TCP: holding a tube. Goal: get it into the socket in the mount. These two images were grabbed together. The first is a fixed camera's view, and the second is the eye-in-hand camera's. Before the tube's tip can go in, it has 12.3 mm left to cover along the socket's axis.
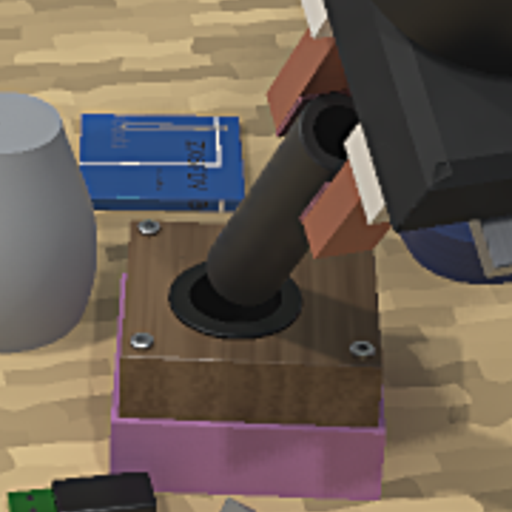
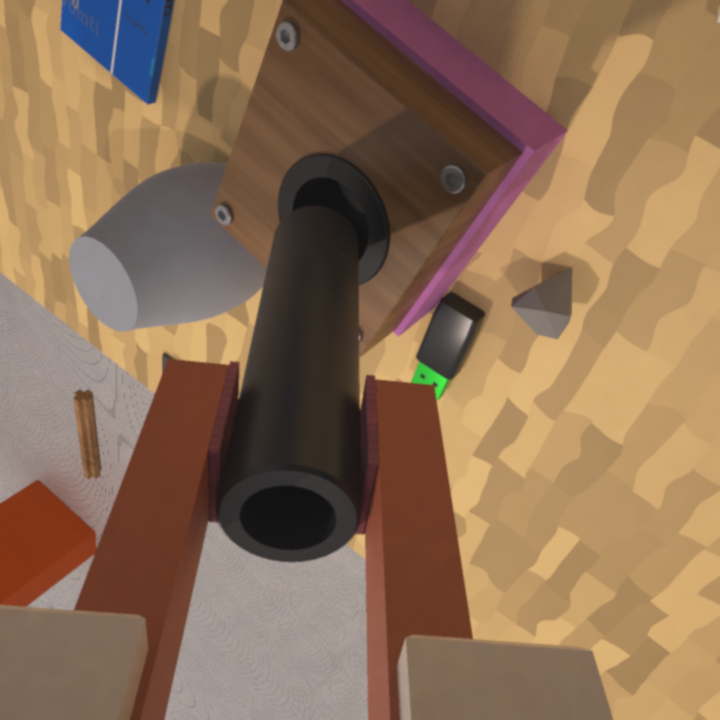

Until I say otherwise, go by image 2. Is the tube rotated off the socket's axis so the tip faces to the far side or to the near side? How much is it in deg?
28° to the far side

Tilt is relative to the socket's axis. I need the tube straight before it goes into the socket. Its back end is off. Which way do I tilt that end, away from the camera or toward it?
Away from the camera.

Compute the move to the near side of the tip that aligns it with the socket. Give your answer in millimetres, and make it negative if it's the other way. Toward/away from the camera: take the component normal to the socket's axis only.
-3.7

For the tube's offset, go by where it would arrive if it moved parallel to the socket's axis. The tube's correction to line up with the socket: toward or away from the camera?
Away

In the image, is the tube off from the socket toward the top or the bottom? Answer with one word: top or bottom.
bottom

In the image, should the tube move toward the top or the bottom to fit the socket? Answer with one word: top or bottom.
top

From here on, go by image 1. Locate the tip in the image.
x=244, y=268

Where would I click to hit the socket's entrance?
x=235, y=295

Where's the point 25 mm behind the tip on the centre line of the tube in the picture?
x=270, y=232

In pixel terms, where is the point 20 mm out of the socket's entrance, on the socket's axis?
x=238, y=234

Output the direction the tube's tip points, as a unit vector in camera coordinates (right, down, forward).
[-0.25, 0.48, 0.84]

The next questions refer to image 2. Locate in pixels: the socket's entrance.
x=329, y=224

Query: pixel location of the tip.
x=315, y=245

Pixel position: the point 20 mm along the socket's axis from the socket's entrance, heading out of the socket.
x=280, y=249

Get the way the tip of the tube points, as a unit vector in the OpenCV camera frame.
[0.00, -0.59, 0.81]

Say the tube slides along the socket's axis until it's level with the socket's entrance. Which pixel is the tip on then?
x=344, y=230

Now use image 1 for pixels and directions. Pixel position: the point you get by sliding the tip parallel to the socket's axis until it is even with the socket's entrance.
x=242, y=305
